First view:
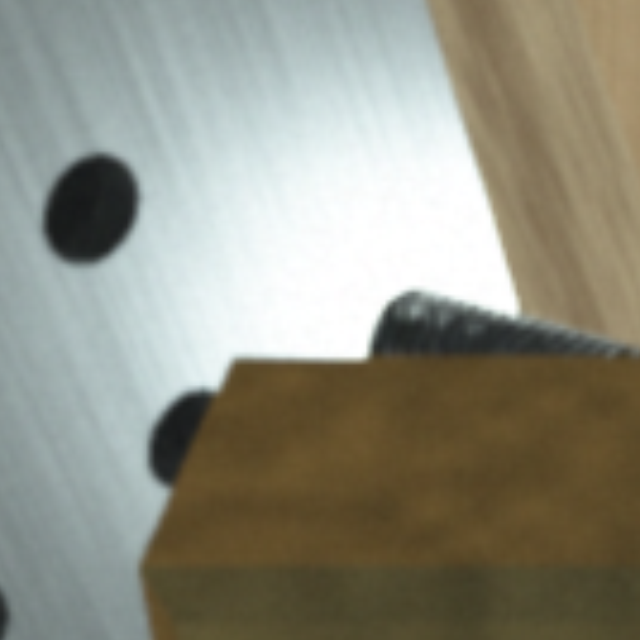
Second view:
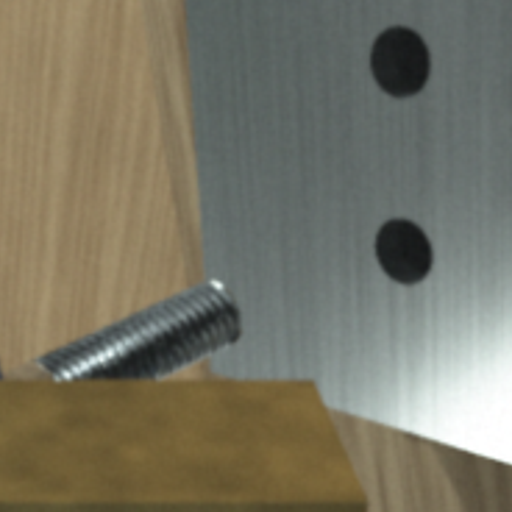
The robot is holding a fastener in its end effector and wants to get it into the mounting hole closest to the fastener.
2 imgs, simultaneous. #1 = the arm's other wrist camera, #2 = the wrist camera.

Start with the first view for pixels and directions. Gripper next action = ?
Swing the fastener's rear end 4° down in the image and 3° away from the camera, pivoting on its tip. Move the fastener 1 mm towards the camera. Then guide it straight in.

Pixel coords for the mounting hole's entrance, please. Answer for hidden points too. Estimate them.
(92,210)

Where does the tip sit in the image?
(405,341)

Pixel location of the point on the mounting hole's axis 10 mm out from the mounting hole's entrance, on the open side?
(182,247)

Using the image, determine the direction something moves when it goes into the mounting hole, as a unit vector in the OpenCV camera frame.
[-0.81, -0.29, 0.51]

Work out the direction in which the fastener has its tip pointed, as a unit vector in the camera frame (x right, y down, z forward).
[-0.82, -0.21, 0.54]

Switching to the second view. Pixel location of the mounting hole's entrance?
(403,251)

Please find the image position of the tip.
(219,312)

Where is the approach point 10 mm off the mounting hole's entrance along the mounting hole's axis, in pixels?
(350,272)

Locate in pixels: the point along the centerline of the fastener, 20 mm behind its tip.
(82,377)

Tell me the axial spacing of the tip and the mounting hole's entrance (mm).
31 mm

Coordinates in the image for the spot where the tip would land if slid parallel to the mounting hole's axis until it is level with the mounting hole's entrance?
(398,242)

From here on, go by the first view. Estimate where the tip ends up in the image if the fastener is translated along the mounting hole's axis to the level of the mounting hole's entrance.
(104,215)
